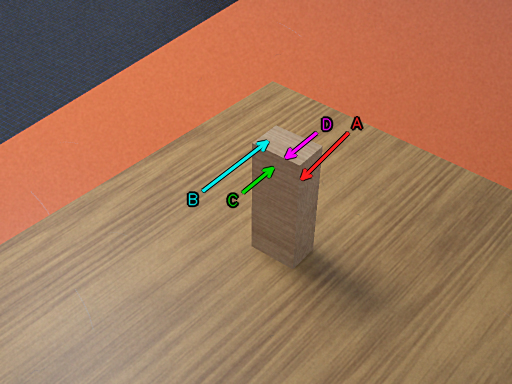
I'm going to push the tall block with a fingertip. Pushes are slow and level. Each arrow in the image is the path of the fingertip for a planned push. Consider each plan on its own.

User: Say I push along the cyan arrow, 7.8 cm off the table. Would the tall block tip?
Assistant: Yes.

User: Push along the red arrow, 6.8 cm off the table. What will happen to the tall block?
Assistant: It starts to tip over.
